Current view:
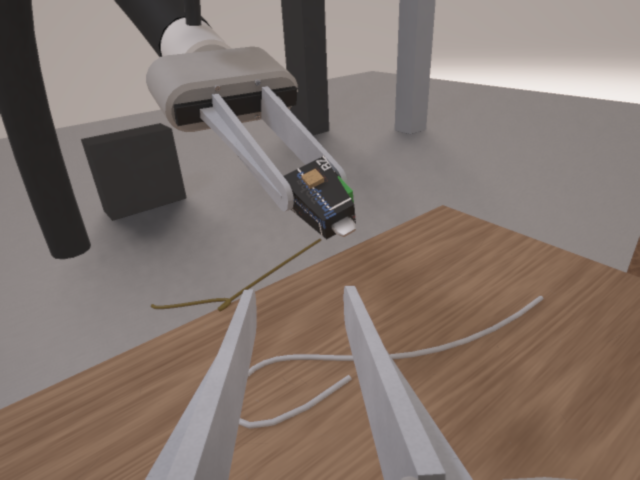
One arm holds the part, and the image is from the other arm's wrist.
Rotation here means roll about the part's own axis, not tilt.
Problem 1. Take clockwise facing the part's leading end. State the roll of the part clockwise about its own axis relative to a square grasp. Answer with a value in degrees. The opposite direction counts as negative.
-16

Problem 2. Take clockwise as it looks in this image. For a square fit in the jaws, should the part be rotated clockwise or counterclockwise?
Clockwise

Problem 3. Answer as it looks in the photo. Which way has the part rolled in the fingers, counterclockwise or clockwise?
Counterclockwise
